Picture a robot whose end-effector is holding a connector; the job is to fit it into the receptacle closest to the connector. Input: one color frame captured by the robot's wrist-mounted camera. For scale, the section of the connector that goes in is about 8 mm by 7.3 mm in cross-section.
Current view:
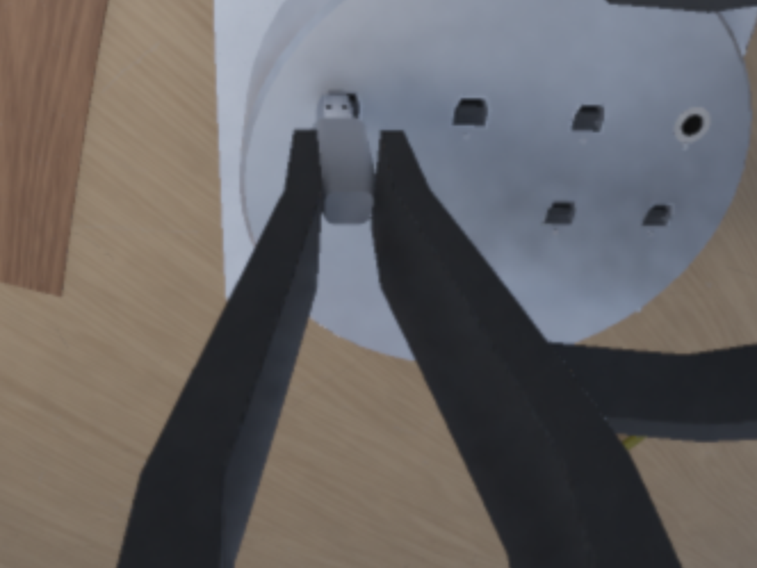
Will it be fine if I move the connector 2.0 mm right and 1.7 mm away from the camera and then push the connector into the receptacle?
Yes. It's already straight, so go ahead.
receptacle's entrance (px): (342, 107)
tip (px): (333, 108)
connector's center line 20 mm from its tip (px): (341, 157)
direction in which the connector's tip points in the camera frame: [-0.01, -0.62, 0.78]
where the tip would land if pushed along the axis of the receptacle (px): (333, 102)
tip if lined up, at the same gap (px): (342, 113)
